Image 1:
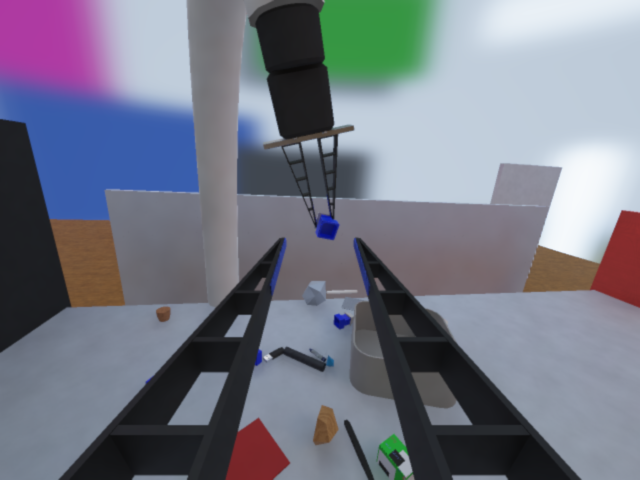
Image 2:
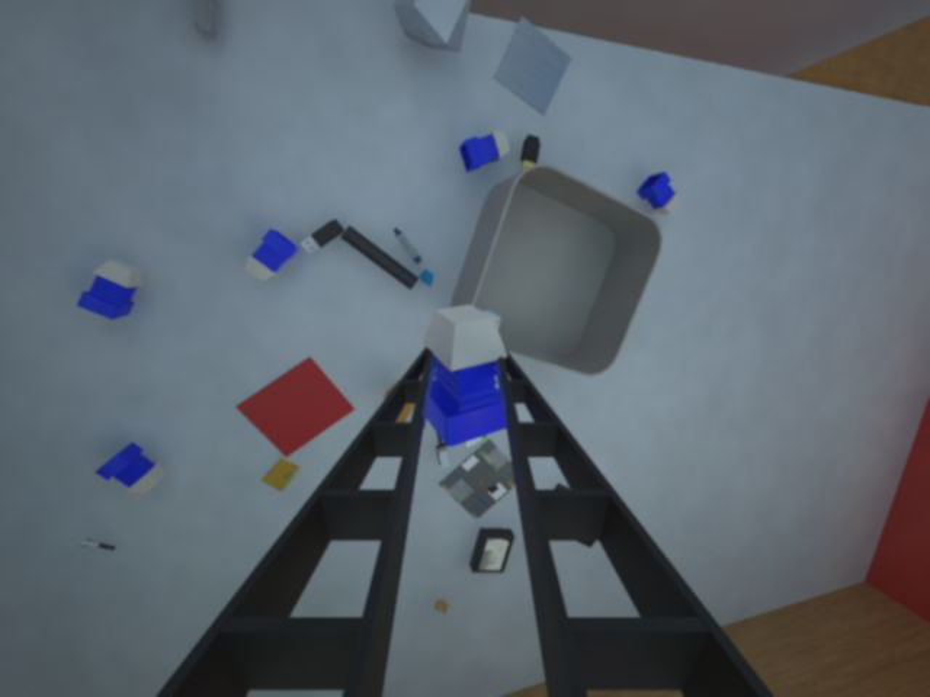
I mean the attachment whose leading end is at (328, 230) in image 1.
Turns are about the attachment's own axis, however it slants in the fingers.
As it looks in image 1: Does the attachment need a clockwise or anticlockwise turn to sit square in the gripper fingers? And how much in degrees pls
28° anticlockwise
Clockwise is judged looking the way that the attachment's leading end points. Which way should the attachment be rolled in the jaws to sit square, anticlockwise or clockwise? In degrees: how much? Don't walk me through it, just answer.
28° clockwise
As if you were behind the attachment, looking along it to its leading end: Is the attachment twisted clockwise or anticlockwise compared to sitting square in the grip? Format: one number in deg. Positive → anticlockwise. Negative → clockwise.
28
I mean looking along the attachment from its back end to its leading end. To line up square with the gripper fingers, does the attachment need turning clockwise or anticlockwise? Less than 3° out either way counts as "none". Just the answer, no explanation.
clockwise
